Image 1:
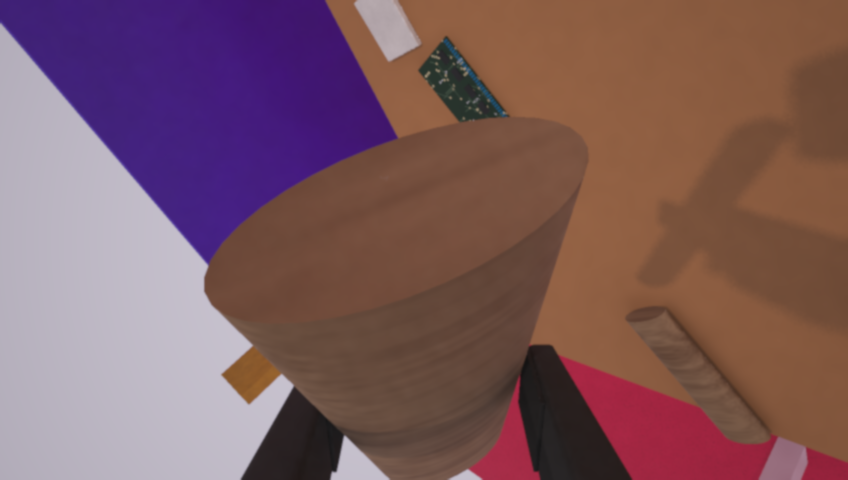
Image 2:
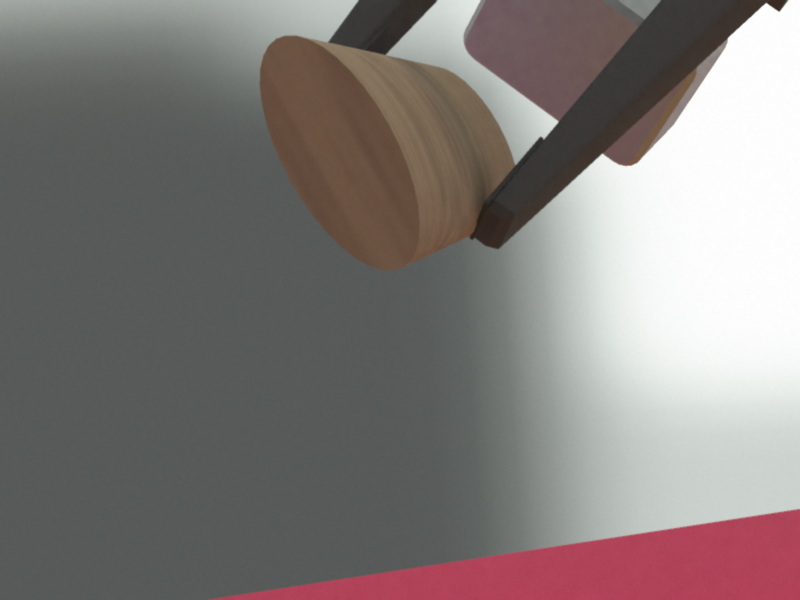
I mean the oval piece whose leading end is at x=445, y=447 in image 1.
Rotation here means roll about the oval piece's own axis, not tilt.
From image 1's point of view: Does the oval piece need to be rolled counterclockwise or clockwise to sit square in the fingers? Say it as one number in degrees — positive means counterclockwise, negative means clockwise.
-25

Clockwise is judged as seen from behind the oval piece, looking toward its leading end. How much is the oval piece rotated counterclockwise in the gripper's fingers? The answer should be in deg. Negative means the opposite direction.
+25
